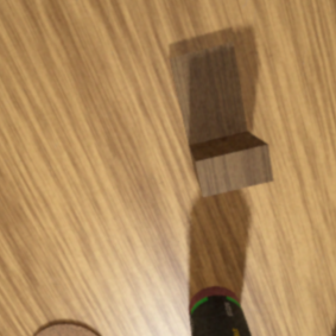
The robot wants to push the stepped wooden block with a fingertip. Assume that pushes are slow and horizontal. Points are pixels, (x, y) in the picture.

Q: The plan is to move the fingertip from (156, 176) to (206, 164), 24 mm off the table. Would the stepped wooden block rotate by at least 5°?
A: Yes.
